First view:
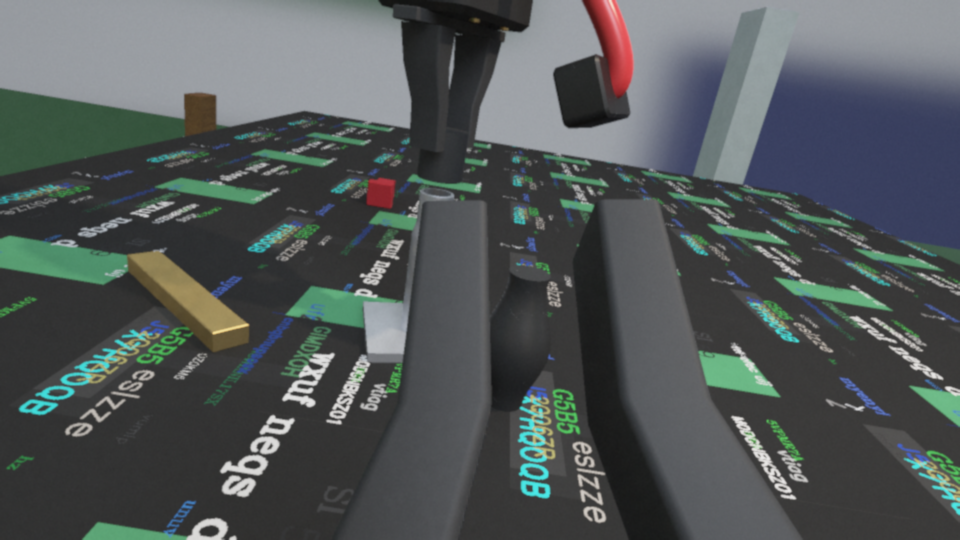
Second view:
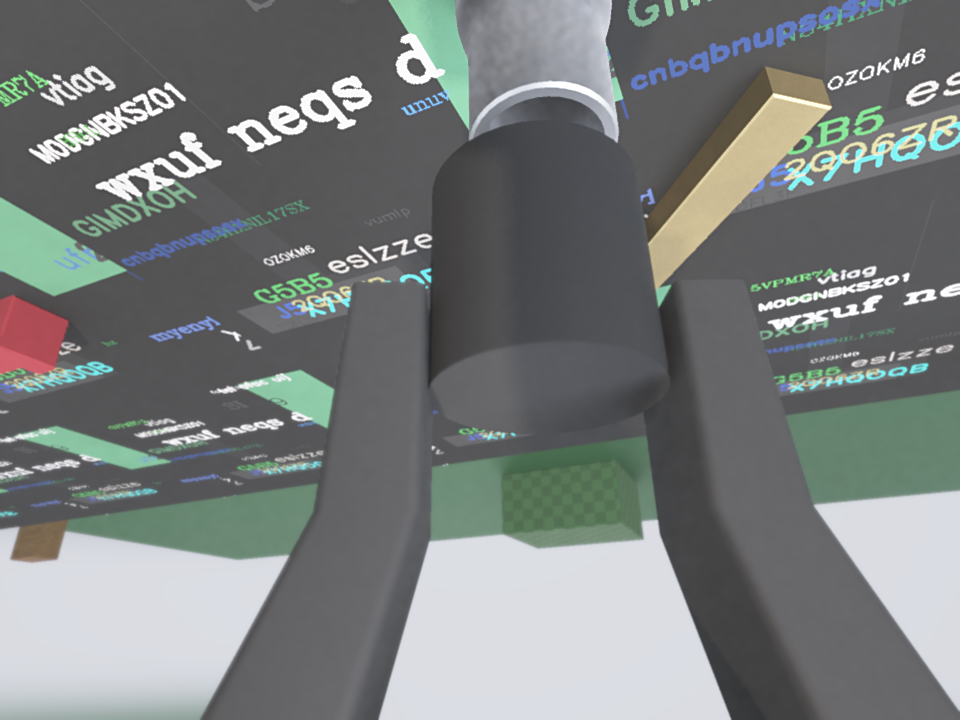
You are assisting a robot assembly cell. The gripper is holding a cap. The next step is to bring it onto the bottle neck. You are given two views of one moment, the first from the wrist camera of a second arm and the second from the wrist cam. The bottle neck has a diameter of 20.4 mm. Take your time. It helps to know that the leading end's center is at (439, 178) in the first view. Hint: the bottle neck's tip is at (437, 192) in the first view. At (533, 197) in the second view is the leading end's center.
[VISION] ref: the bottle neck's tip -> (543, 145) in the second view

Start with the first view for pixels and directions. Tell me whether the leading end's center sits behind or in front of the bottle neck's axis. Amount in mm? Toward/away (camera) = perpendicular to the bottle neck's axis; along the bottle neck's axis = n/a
behind, 1.9 mm
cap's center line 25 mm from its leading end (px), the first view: (445, 135)
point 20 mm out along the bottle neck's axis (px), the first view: (441, 159)
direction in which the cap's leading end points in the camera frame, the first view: [-0.16, 0.92, 0.35]
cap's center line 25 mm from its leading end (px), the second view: (545, 368)
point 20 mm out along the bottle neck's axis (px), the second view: (553, 267)
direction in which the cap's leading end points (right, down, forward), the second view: [-0.02, -0.90, 0.43]
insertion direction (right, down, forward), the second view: [-0.02, -0.90, 0.43]
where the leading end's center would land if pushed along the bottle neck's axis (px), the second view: (530, 149)
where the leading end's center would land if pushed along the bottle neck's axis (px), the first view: (437, 191)
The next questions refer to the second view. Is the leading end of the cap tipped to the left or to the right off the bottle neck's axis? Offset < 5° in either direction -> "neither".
neither
